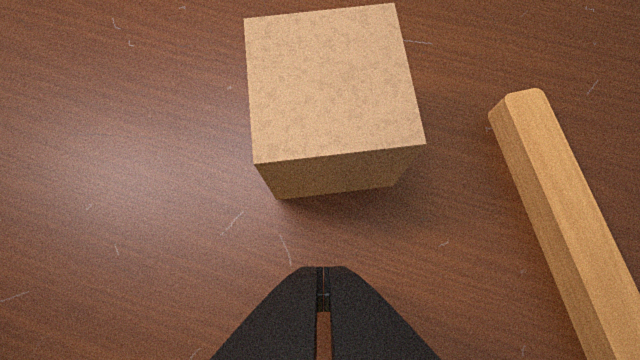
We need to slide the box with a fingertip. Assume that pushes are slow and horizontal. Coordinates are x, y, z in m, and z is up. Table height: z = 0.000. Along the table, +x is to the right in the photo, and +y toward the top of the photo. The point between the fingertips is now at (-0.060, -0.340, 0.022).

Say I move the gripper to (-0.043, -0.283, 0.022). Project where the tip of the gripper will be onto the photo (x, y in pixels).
(356, 154)

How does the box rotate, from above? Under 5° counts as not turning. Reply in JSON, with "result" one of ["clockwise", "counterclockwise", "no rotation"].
{"result": "counterclockwise"}

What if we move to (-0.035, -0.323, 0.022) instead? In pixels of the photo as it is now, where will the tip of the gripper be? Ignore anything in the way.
(376, 235)

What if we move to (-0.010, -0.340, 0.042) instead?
(451, 274)

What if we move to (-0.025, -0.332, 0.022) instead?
(399, 255)

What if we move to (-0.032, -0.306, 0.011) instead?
(377, 204)

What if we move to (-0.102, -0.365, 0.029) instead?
(219, 337)
